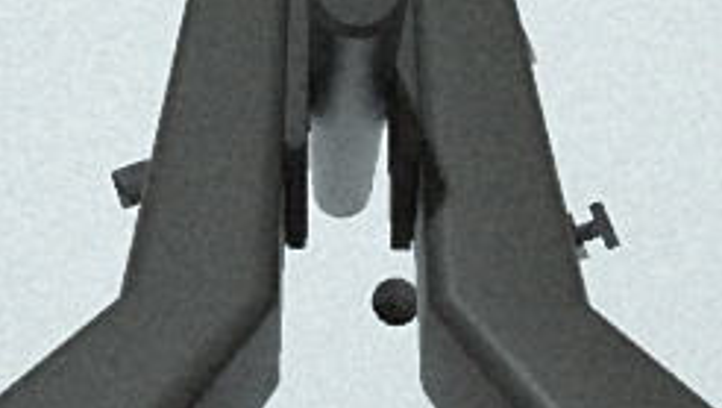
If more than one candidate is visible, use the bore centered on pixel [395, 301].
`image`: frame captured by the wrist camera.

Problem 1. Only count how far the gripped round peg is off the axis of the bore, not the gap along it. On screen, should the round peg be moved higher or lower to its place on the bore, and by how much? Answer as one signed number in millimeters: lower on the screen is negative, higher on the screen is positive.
-5.7 mm

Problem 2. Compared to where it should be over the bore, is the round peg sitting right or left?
left

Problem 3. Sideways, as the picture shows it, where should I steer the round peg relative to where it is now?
Further right
